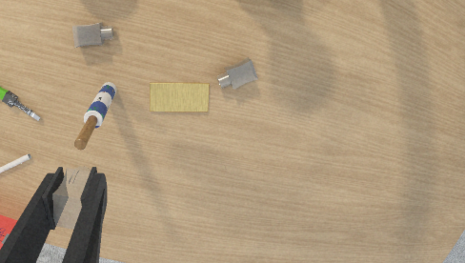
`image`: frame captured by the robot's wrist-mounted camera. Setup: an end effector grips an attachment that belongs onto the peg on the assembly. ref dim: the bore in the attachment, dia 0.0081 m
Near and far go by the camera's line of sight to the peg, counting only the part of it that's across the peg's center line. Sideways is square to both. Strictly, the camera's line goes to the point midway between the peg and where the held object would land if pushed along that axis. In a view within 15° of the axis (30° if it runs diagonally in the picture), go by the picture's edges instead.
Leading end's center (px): (83, 175)
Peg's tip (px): (79, 144)
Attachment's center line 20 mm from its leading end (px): (75, 195)
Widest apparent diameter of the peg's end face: 11 px
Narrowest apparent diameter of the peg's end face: 9 px
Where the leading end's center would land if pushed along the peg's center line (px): (91, 157)

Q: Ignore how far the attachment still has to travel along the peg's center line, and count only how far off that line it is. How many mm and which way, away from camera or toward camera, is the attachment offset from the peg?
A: 5 mm away from the camera.

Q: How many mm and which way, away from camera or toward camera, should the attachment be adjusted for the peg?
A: 5 mm toward the camera.
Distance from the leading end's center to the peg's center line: 0.011 m
